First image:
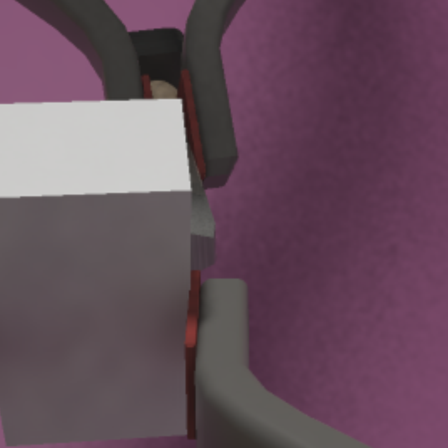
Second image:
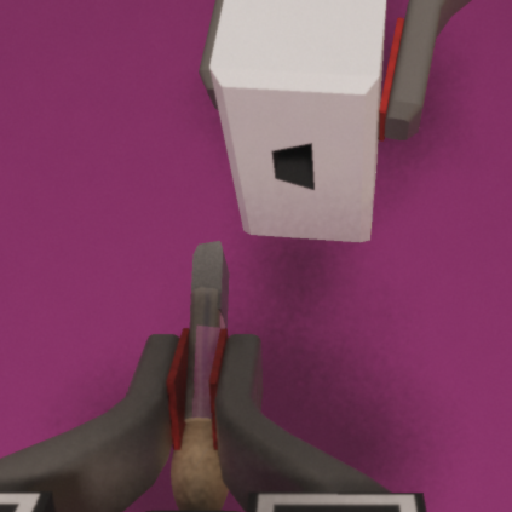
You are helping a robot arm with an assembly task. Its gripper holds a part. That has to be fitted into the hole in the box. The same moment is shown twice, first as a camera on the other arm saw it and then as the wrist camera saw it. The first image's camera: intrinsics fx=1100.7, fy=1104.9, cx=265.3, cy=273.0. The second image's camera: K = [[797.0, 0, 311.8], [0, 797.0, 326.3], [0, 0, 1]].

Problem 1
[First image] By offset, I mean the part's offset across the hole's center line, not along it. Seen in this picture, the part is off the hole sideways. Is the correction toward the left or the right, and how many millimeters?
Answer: Toward the left, 12 mm
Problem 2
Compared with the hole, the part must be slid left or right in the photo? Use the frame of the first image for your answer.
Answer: Left
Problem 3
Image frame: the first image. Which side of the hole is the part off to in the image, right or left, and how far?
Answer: Right, 12 mm
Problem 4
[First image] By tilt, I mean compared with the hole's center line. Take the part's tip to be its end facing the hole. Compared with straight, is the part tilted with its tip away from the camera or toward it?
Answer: It's tilted with its tip toward the camera.
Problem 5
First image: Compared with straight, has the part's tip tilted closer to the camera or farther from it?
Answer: Closer to the camera.
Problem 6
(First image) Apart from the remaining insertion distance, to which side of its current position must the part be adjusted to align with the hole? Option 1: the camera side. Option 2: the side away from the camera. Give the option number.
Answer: 1
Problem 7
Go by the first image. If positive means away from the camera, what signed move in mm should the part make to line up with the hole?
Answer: -14 mm
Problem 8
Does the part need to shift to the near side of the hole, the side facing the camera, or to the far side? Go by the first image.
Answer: near
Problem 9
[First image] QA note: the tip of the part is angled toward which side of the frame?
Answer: Right
